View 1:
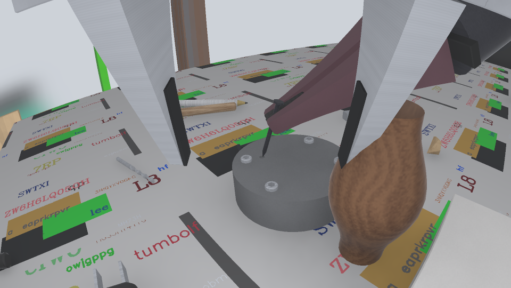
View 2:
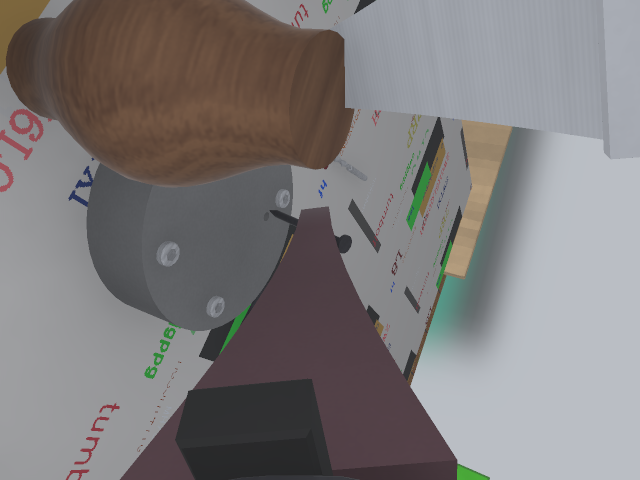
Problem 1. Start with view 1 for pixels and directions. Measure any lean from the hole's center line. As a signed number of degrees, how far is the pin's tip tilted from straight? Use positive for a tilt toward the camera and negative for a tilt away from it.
-2°
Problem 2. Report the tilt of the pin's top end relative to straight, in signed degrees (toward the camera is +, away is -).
+2°
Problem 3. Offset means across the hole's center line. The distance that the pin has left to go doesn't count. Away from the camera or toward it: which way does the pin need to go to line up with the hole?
away
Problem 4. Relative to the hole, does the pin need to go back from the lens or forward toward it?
Back from the lens, 3.0 mm.
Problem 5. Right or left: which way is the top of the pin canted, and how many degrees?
Right, 16 degrees
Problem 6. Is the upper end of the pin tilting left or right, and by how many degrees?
Right, 16 degrees
